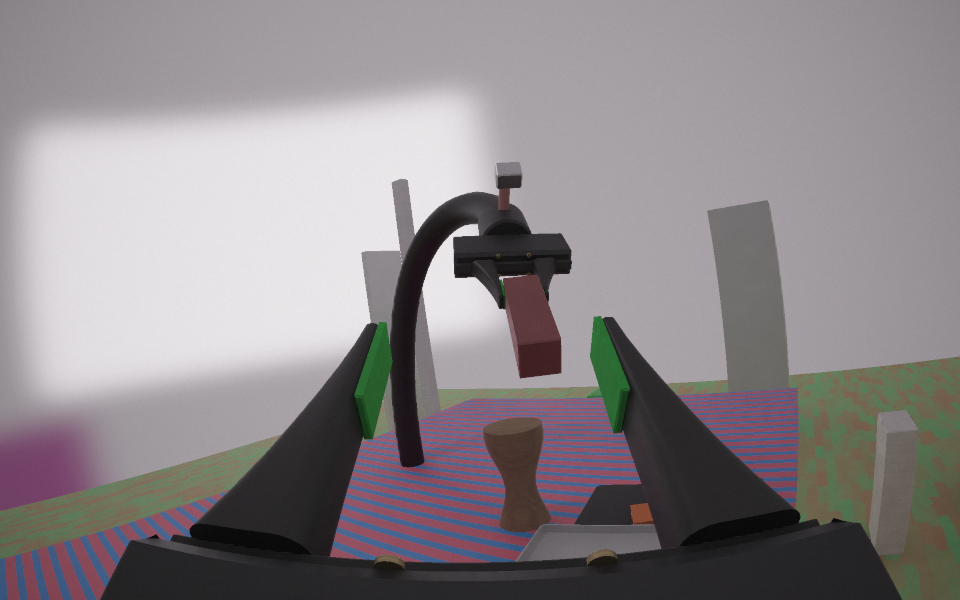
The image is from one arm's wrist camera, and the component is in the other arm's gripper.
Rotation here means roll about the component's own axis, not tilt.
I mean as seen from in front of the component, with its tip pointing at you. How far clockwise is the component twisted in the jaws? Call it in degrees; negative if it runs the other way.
-4.5

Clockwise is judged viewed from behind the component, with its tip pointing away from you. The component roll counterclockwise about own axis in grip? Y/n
No
